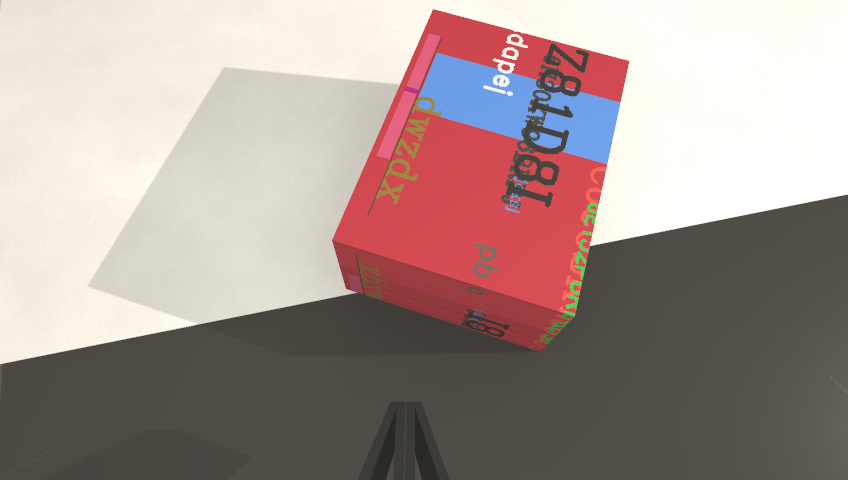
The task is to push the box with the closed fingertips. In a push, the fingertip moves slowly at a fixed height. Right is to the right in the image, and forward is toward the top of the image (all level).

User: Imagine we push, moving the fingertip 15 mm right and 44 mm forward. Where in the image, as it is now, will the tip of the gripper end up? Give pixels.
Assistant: (461, 254)

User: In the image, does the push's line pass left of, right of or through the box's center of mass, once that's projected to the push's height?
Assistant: Through it

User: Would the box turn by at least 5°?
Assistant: No

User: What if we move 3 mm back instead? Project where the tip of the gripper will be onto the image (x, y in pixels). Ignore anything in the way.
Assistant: (405, 433)

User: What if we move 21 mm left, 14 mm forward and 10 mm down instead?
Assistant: (325, 370)
